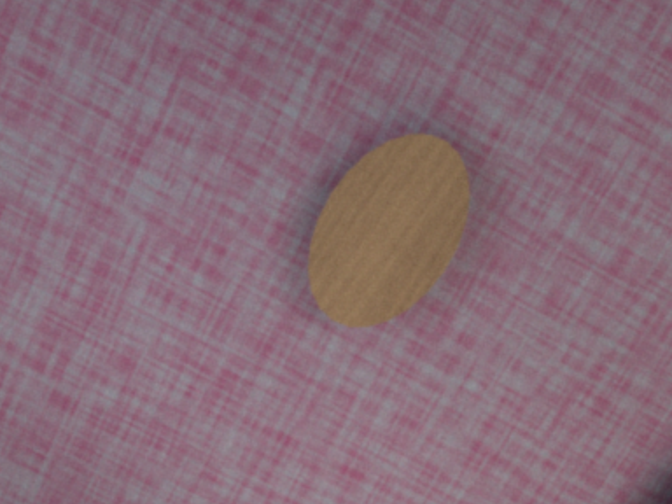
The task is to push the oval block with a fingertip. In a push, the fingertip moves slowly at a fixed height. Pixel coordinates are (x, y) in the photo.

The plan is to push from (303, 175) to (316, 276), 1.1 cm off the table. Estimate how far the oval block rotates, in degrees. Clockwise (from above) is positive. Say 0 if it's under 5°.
-27
